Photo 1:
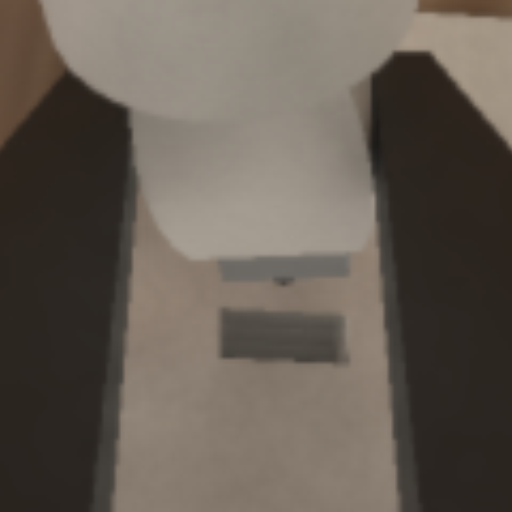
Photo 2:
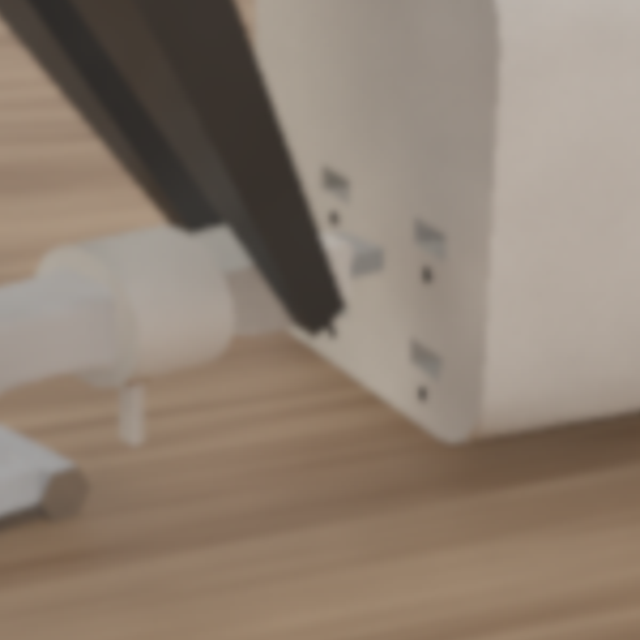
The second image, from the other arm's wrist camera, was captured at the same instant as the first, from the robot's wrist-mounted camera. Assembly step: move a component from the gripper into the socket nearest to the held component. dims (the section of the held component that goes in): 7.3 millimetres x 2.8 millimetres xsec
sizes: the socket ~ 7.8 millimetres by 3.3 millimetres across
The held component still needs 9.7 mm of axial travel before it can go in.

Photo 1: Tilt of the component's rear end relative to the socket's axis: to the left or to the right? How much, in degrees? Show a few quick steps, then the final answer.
Tip at (286, 258)
20 mm back along its center line: (248, 73)
If it were straight, that would be at (345, 72)
The difference has a component of 91.8 px to the left
At about 19.19 px/mm, that's 91.8 / 19.19 = 4.8 mm
Its rear end leans asin(4.8 / 20) = 14° that way, so its tip points to the right
So: left, 14°
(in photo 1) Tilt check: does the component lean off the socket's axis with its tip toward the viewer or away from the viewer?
away
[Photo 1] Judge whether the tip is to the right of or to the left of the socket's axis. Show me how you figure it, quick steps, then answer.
Tip at (286, 258), socket at (284, 336)
Gap along the axis ≈ 9.7 mm
Pushed straight in, it lands at (262, 336)
Its miss has a component of 21.1 px to the left
Scale that way ≈ 16.6 px/mm
Offset = 21.1 / 16.6 = 1.3 mm
So: left
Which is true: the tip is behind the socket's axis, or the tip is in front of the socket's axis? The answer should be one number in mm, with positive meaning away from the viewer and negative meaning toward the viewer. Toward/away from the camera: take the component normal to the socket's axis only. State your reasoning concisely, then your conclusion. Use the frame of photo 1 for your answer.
Photo 1: tip at (286, 258), socket at (284, 336)
Photo 2: tip at (363, 250), socket at (429, 239)
Let g be the gap along the axis, d the offset away from photo 1's camera, and s the offset to the right in photo 1
s ≈ -1.3 mm
In photo 1 it looks 4.2 mm out along the axis: 0.48 g + 0.88 d + 0.01 s = 4.2
In photo 2 it looks 7.9 mm out along the axis: 0.88 g + 0.28 d + 0.38 s = 7.9
Solving: g = 9.7 mm, d = -0.5 mm
So: -0.5
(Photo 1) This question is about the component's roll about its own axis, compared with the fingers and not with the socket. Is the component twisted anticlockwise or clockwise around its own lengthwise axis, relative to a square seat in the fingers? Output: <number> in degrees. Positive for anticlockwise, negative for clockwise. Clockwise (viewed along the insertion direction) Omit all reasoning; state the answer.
0
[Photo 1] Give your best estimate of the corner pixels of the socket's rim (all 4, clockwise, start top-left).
(220, 307), (347, 315), (349, 364), (220, 357)
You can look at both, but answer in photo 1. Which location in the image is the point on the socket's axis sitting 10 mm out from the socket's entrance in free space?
(311, 255)
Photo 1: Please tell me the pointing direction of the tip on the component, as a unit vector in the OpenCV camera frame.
[0.11, 0.61, 0.78]
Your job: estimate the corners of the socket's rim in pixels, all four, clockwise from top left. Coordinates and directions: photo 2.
(414, 217), (445, 235), (444, 262), (413, 243)
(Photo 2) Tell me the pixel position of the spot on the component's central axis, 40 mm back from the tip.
(84, 317)
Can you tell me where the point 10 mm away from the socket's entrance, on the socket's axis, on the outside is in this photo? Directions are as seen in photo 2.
(356, 248)
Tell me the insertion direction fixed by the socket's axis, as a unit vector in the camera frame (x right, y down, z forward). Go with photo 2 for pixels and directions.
[0.85, -0.19, 0.49]
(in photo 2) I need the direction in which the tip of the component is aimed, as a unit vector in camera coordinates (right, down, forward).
[0.70, -0.28, 0.66]
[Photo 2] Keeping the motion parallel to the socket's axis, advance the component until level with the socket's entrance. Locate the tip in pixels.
(435, 241)
